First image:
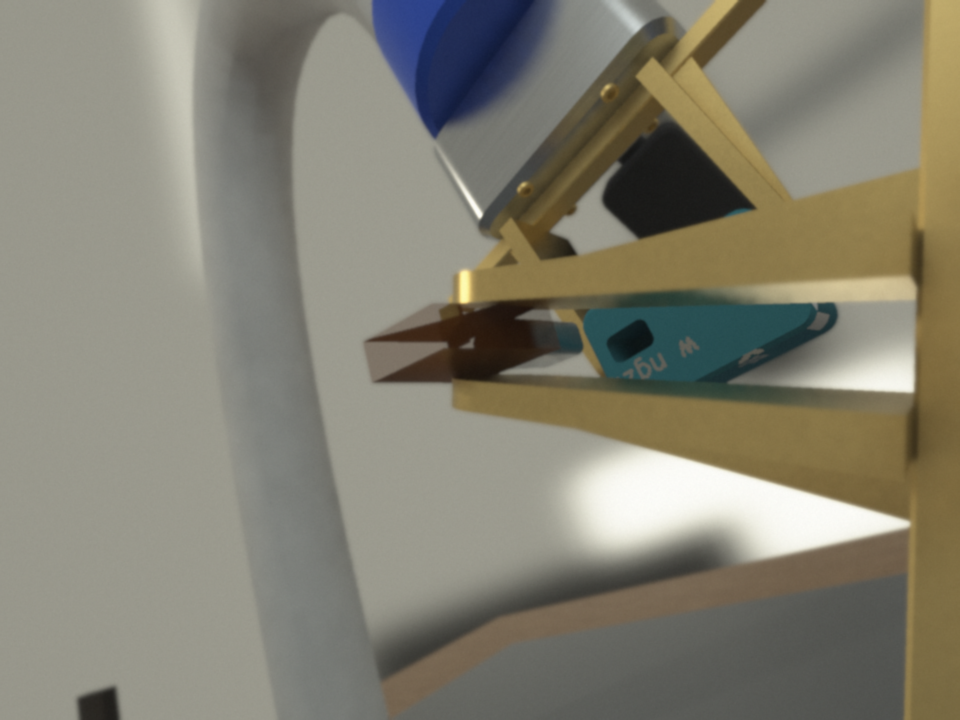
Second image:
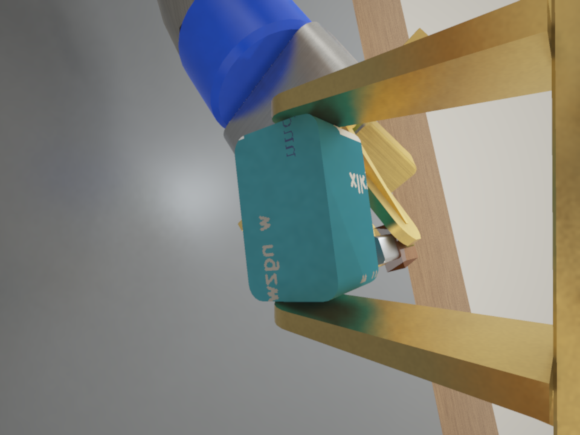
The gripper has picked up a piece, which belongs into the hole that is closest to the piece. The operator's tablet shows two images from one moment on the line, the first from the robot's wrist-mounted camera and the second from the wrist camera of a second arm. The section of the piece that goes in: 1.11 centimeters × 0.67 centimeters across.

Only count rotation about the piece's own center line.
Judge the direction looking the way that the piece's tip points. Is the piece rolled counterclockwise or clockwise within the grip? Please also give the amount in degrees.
20° counterclockwise

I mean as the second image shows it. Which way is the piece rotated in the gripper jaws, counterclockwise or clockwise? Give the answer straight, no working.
clockwise

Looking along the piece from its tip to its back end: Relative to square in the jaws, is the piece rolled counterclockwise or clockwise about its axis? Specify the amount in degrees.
20° clockwise

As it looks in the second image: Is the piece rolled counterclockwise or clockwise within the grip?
clockwise

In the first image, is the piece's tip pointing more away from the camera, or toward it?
away

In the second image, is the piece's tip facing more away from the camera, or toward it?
toward
